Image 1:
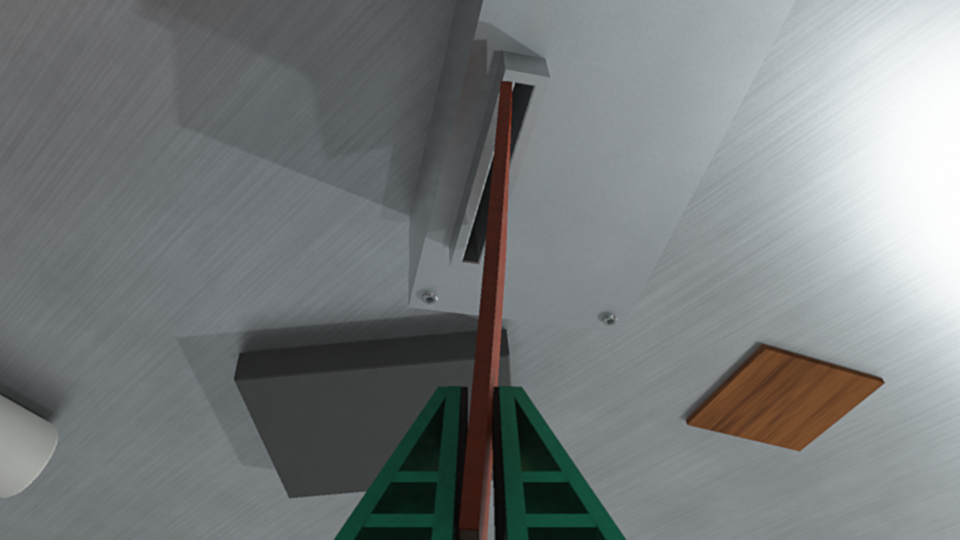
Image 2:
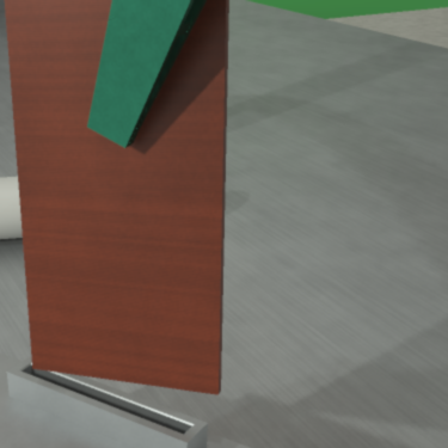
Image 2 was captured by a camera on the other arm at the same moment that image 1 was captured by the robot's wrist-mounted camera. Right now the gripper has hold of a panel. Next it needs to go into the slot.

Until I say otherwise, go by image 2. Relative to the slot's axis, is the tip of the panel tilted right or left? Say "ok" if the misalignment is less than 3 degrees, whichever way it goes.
ok
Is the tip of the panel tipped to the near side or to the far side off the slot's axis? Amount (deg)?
8 degrees to the near side
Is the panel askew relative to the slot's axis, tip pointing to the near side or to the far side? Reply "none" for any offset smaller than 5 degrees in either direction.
near side
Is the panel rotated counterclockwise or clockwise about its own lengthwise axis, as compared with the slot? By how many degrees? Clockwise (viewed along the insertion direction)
13 degrees counterclockwise
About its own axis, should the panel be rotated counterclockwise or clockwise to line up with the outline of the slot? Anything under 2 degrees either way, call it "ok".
clockwise
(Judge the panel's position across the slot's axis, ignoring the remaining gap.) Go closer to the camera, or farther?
Farther.
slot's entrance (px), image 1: [494, 182]
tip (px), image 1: [503, 177]
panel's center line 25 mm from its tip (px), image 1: [497, 254]
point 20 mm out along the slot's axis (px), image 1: [501, 235]
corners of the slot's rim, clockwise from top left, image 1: [515, 83], [534, 86], [478, 263], [462, 261]
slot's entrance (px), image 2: [101, 396]
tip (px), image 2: [122, 379]
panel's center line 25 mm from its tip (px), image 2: [120, 289]
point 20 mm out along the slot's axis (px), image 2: [99, 332]
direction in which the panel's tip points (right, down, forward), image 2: [0.03, 0.92, 0.38]
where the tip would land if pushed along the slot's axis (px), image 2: [123, 403]
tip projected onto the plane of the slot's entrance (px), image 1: [501, 159]
